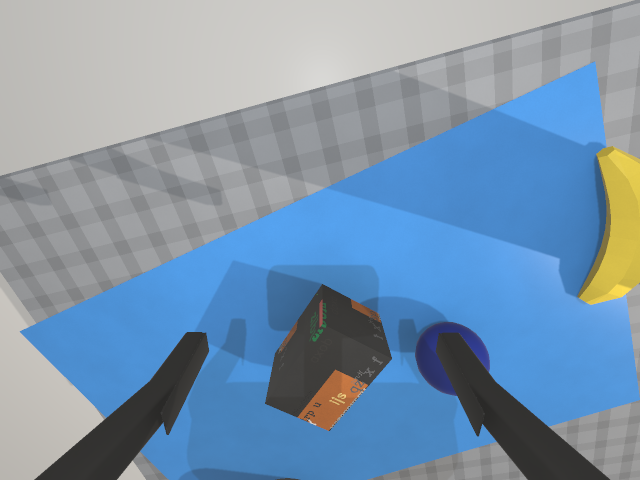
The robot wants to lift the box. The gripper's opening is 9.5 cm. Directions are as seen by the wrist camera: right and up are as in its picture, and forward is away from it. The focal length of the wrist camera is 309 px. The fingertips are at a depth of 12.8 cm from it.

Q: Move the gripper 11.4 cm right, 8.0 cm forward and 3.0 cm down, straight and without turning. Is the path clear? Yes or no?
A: No
